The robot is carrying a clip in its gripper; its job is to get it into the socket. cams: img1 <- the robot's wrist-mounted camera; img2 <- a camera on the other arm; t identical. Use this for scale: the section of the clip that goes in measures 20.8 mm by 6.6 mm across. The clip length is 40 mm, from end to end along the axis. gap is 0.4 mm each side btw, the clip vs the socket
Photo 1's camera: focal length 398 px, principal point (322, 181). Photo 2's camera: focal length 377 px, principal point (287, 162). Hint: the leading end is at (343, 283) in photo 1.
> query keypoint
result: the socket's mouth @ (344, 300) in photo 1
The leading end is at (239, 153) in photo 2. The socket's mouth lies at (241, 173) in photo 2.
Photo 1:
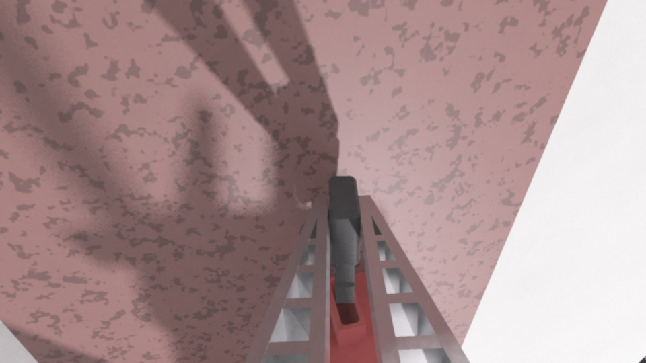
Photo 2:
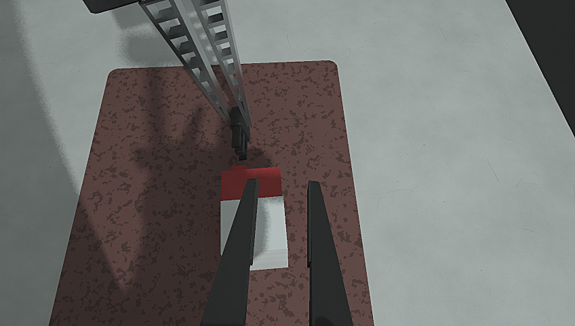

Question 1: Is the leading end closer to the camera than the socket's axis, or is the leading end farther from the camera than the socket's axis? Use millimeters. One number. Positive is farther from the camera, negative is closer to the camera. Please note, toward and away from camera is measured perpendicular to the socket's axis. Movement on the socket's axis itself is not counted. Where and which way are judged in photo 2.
-3
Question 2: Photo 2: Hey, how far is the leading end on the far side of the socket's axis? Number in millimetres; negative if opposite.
-3
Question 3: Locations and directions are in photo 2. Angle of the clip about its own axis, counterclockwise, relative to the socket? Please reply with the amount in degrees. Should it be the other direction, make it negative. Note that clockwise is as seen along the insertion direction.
-12
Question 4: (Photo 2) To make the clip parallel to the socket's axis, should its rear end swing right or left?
Left
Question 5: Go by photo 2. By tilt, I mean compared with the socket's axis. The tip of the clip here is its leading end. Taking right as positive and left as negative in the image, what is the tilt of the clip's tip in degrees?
-3°
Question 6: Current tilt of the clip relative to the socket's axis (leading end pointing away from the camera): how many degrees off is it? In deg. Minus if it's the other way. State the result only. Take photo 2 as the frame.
-7
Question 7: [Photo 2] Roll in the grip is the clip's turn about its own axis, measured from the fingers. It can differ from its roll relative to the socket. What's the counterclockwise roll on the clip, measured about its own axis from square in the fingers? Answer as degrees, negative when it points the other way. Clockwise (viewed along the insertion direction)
0
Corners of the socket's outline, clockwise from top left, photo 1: (329, 281), (346, 277), (360, 321), (342, 325)
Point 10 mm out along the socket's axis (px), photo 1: (344, 285)
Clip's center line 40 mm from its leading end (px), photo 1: (343, 194)
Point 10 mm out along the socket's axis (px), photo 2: (241, 161)
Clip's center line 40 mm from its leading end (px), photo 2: (240, 115)
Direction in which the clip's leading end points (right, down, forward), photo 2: [0.05, 0.81, -0.59]
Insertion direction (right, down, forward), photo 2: [0.08, 0.88, -0.48]
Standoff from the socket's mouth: 16 mm
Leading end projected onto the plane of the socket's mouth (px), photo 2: (240, 171)
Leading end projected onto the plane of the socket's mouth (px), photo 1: (344, 307)
